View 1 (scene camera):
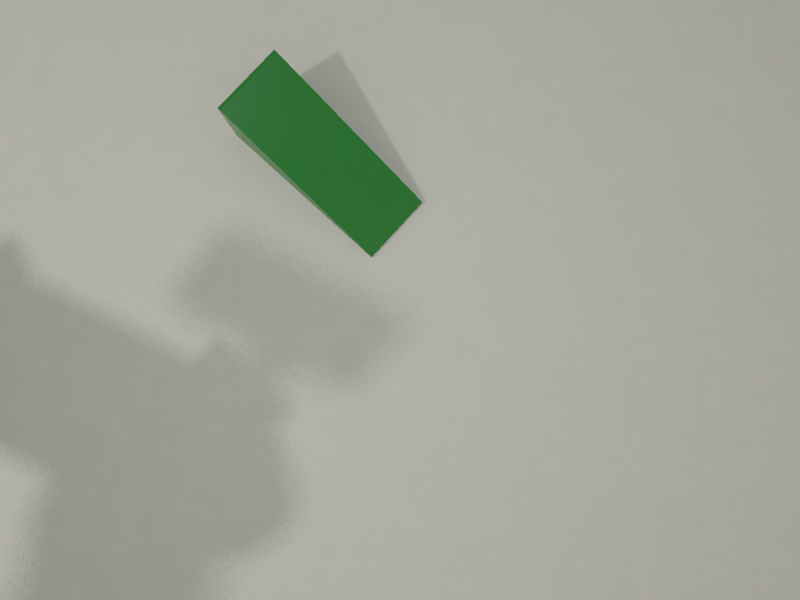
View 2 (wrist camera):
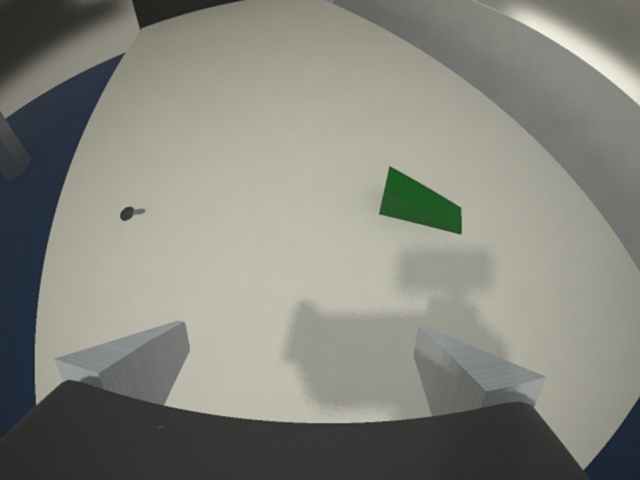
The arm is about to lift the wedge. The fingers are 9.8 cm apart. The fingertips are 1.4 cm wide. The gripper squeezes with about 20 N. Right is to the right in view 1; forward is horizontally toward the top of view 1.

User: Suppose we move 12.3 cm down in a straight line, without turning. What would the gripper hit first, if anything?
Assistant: Nothing
